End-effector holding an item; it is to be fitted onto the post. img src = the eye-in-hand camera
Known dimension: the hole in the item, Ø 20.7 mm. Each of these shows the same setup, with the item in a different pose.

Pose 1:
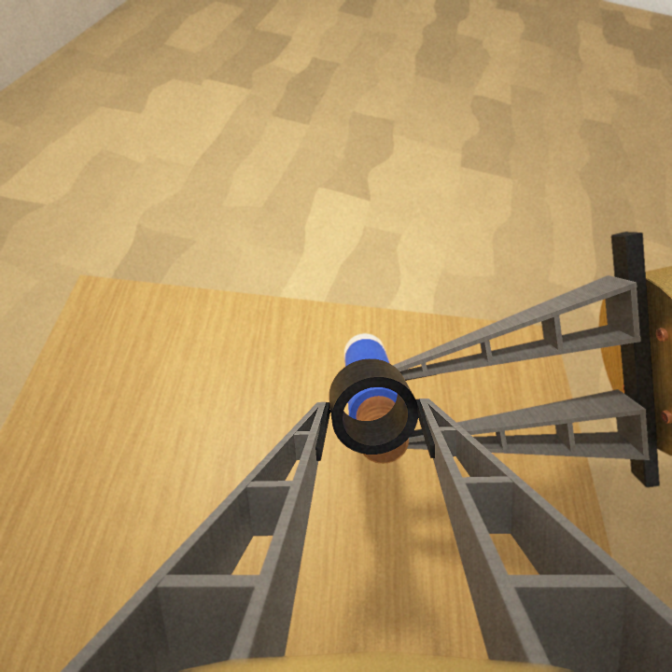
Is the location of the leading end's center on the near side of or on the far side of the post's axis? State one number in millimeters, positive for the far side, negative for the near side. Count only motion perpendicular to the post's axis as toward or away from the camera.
-27.4
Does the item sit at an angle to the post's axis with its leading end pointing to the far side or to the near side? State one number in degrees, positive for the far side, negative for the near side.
-4
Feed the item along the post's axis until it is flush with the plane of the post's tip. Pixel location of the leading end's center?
(365, 381)
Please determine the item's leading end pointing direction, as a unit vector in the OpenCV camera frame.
[-0.08, -0.32, 0.95]

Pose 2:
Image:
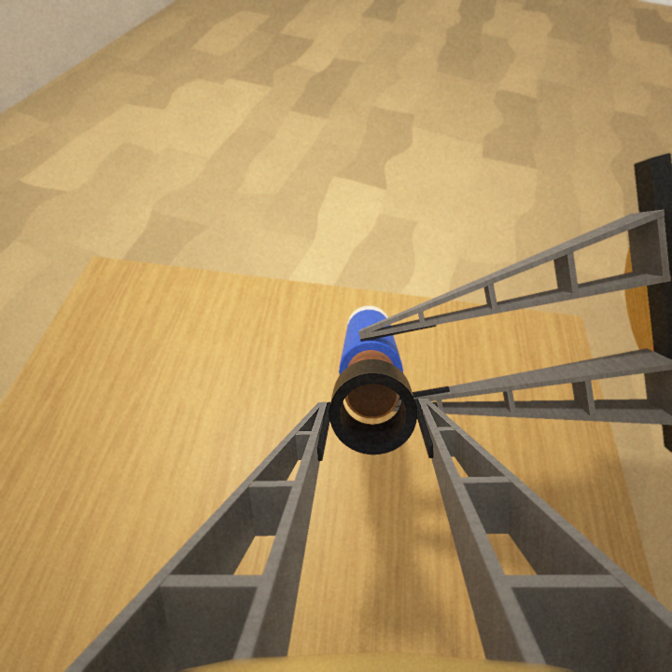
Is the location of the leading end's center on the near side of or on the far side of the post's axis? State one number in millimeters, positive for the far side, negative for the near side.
0.0
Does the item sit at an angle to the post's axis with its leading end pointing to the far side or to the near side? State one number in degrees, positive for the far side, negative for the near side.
0
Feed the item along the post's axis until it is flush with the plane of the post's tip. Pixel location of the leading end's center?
(371, 394)
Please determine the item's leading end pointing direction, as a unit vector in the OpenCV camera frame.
[0.07, -0.23, 0.97]
